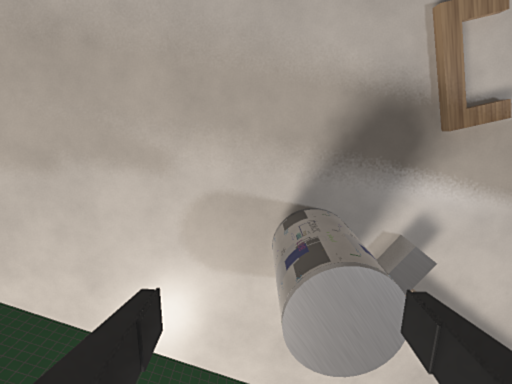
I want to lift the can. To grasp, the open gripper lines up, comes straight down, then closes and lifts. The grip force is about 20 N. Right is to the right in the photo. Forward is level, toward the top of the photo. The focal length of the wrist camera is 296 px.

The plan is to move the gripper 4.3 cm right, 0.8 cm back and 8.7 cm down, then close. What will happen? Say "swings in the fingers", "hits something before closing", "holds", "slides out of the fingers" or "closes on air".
slides out of the fingers

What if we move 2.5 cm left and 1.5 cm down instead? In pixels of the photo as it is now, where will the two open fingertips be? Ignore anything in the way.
(111, 285) and (322, 287)

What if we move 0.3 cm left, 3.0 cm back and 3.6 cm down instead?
(183, 316) and (354, 318)

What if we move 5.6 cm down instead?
(194, 243) and (352, 244)

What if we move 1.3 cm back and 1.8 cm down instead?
(177, 308) and (378, 310)

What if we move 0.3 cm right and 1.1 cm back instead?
(173, 335) and (408, 337)

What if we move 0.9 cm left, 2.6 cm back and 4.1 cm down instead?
(173, 303) and (340, 305)

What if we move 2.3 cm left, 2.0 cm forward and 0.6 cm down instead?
(97, 247) and (336, 249)
